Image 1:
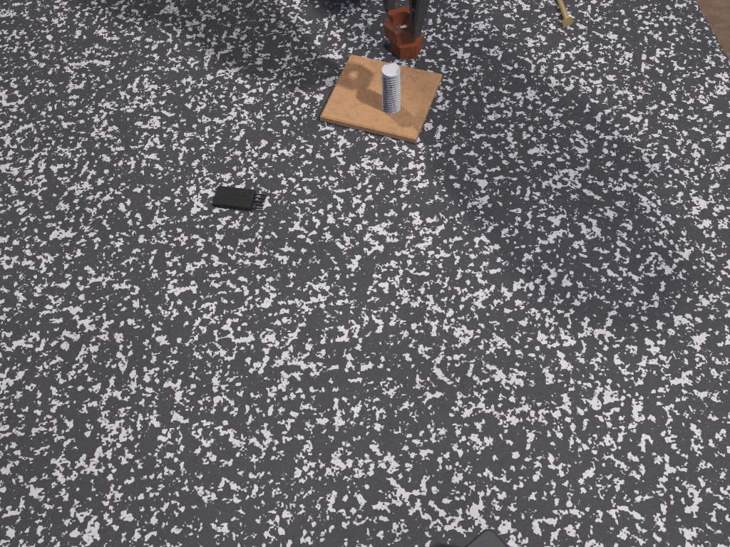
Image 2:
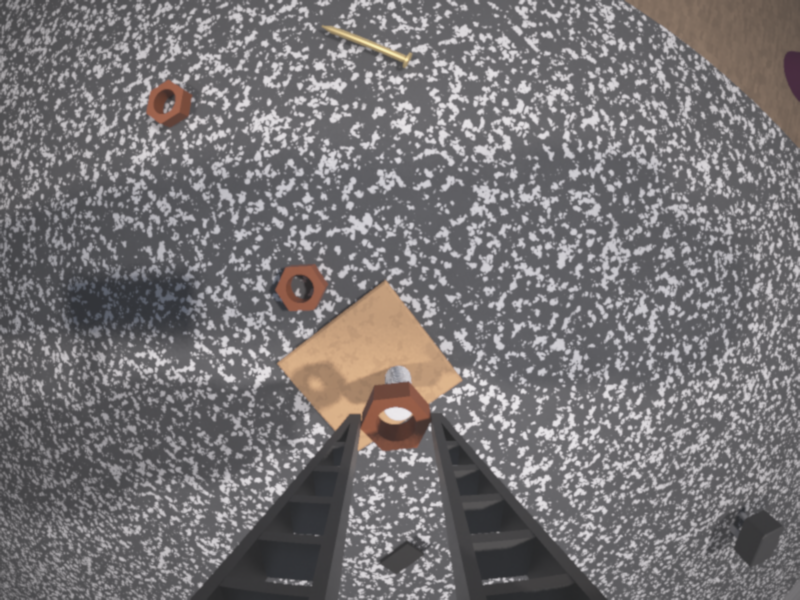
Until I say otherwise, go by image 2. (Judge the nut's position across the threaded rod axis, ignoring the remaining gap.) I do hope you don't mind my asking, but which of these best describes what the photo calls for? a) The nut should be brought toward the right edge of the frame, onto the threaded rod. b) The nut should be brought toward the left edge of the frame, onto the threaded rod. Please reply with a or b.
a
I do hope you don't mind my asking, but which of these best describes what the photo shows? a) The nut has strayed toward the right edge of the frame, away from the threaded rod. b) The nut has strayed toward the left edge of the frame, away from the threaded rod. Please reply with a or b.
b
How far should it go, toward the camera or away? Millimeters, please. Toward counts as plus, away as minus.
-10 mm
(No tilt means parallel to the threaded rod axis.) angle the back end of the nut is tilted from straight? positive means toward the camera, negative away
-6°
